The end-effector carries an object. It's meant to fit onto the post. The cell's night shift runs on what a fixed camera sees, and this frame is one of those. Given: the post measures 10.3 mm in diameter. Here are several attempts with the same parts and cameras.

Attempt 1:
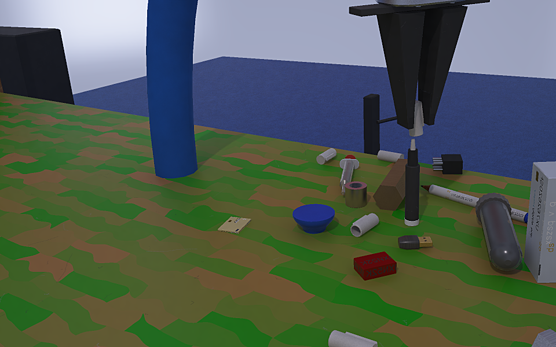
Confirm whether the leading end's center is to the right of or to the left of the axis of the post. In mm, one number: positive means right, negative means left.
3
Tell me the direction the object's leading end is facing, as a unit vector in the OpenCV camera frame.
[0.19, 0.92, 0.33]
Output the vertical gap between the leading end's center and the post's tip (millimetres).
4 mm

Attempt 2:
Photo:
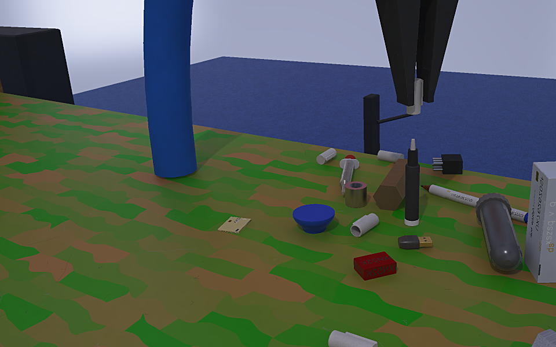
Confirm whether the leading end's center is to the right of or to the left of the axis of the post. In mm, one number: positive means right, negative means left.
0
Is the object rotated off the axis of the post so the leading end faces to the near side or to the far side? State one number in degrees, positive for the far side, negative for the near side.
0
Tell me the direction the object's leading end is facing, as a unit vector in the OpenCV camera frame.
[0.06, 0.93, 0.35]
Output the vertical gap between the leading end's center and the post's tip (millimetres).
26 mm

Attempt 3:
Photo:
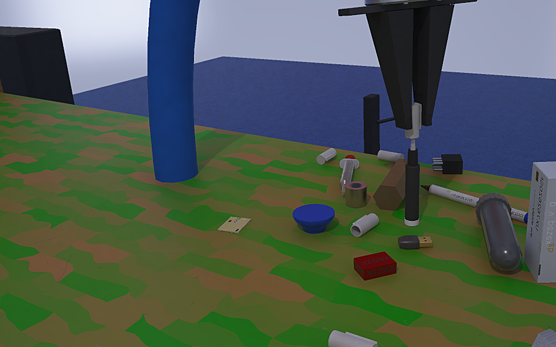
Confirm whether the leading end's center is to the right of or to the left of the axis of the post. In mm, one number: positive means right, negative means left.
-1
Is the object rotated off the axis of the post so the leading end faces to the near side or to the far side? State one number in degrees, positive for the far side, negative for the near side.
0
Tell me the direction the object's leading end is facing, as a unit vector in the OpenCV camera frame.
[0.06, 0.93, 0.35]
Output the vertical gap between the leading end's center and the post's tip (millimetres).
3 mm

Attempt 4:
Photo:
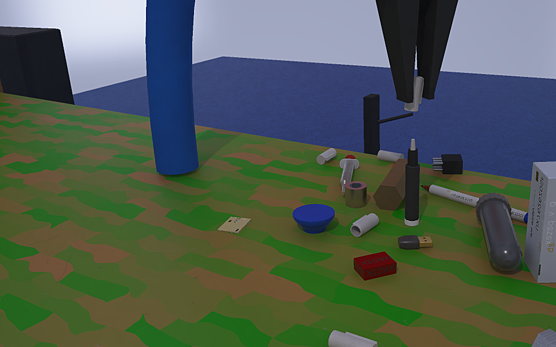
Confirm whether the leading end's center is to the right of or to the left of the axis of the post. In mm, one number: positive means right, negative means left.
-2
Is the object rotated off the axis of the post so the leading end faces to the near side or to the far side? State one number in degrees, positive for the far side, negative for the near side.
-5
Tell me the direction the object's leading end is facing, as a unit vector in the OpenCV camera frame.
[-0.07, 0.95, 0.29]
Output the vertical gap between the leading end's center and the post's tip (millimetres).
27 mm

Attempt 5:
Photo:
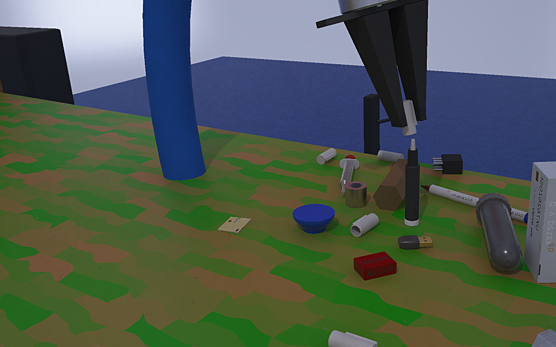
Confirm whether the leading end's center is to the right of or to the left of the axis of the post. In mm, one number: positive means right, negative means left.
-3
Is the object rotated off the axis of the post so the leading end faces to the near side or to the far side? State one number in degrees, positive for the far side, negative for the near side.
-5
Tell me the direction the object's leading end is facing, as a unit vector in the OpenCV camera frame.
[0.25, 0.94, 0.22]
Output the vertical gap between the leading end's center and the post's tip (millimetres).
4 mm

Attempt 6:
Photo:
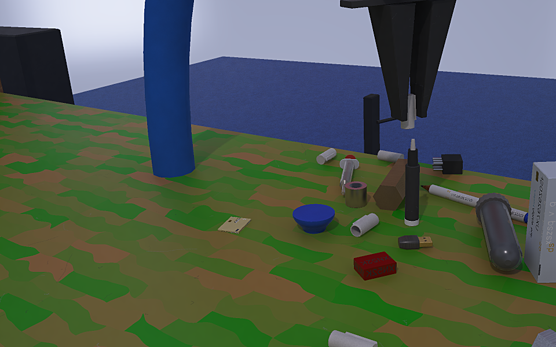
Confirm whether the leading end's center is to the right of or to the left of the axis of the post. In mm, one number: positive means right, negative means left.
-5
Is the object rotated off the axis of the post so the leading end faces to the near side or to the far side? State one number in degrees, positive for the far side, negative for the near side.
-4
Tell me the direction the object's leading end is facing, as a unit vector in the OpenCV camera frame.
[0.10, 0.95, 0.28]
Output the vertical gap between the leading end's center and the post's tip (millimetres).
9 mm
